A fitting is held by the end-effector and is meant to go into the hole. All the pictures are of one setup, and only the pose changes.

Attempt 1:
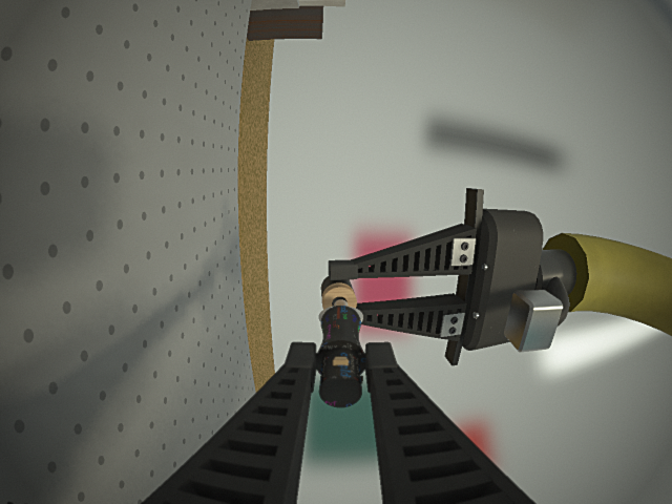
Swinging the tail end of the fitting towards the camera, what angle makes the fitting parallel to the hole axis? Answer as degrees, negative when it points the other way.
-5

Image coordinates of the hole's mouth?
[339, 303]

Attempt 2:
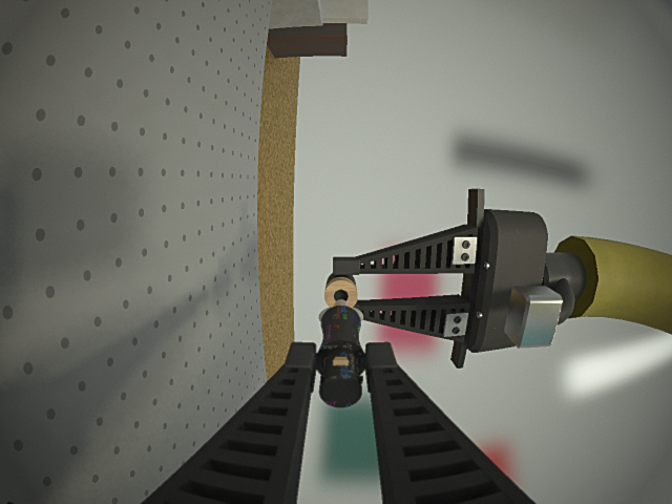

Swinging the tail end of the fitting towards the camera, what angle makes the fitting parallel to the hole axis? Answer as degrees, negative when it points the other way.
0

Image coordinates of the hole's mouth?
[341, 296]

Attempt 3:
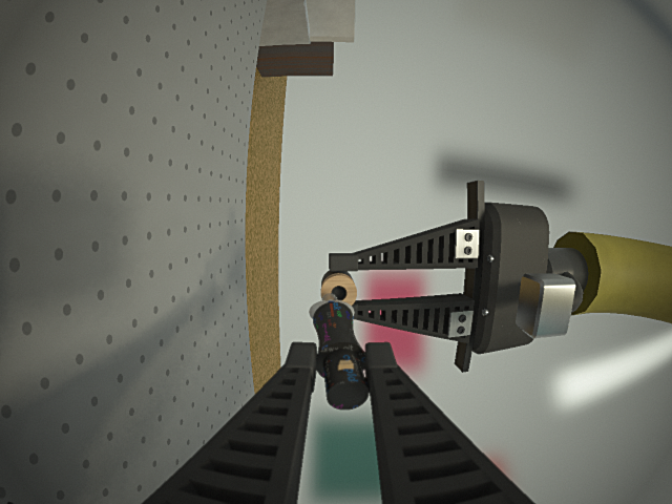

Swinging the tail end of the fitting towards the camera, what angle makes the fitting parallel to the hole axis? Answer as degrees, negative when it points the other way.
9

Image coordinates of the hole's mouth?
[339, 293]

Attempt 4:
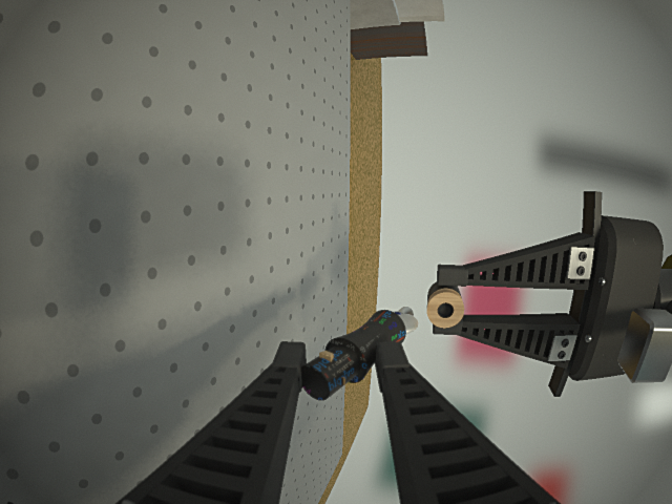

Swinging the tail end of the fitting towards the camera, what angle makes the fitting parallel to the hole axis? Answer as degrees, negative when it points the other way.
-1

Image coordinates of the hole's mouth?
[445, 310]

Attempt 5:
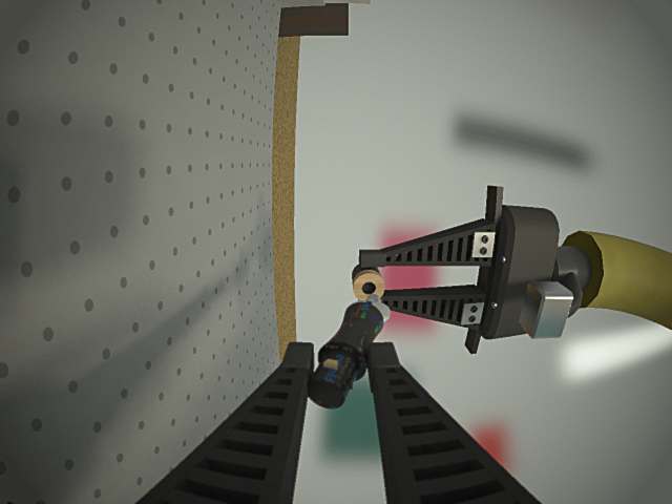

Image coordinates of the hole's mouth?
[368, 288]

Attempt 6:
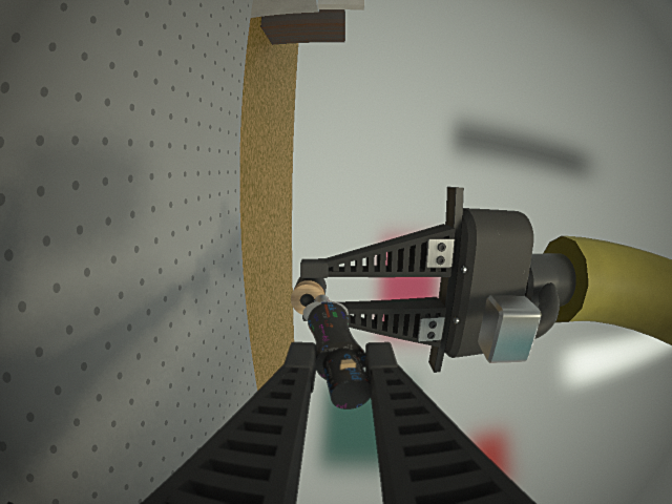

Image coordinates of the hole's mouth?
[307, 300]

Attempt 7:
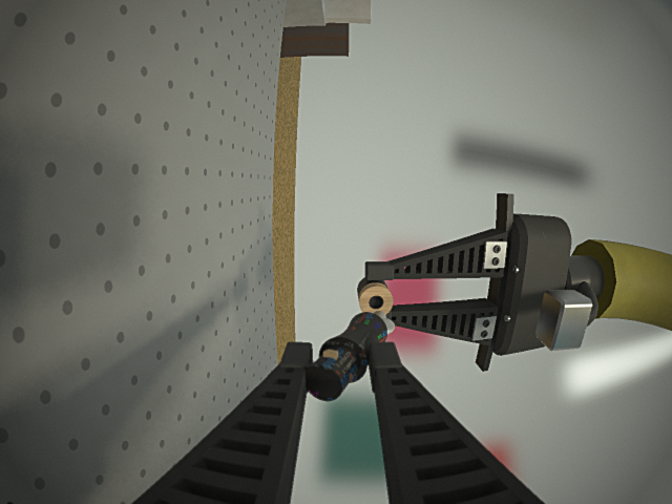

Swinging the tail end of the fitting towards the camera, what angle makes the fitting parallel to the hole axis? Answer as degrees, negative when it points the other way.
-13

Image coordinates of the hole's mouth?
[376, 302]
